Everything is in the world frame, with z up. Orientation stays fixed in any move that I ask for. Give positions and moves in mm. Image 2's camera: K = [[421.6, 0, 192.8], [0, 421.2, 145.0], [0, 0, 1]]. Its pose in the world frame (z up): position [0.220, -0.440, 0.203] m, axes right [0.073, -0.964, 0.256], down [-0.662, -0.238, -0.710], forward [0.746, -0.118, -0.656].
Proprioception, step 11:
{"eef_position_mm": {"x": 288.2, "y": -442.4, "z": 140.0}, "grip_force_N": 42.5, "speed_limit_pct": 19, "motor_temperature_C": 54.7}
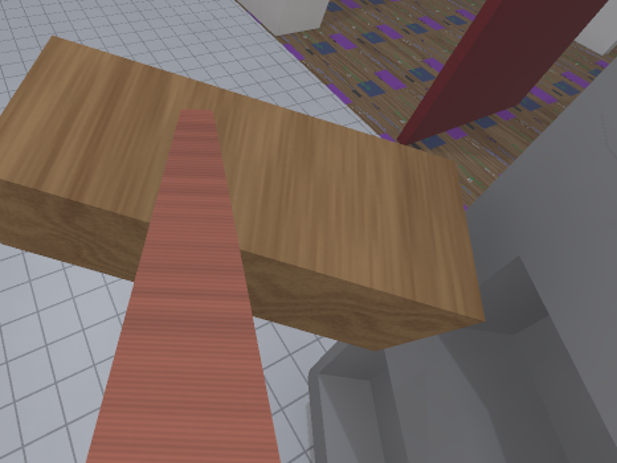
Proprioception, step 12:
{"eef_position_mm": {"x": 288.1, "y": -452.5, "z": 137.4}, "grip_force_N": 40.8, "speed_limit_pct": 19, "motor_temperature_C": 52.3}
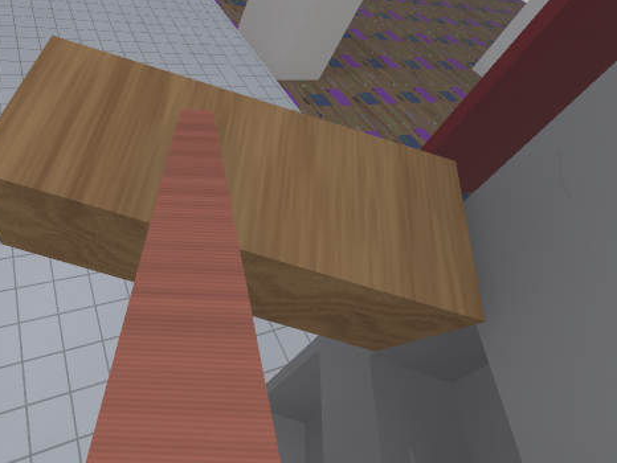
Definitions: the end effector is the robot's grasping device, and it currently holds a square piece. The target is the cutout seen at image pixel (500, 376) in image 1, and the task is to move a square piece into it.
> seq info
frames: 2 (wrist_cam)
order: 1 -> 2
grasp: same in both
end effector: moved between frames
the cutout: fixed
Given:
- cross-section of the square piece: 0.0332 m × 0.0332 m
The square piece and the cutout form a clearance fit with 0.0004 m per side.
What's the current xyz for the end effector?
{"x": 288.1, "y": -452.5, "z": 137.4}
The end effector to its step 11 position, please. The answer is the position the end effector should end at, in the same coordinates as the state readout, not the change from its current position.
{"x": 288.2, "y": -442.4, "z": 140.0}
